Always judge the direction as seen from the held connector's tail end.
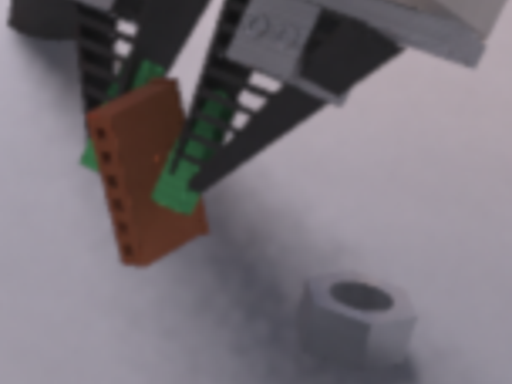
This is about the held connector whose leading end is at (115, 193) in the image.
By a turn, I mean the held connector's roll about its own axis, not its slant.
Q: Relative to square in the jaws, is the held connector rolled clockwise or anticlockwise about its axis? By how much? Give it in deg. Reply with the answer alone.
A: clockwise, 19°
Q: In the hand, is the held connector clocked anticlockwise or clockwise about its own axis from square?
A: clockwise
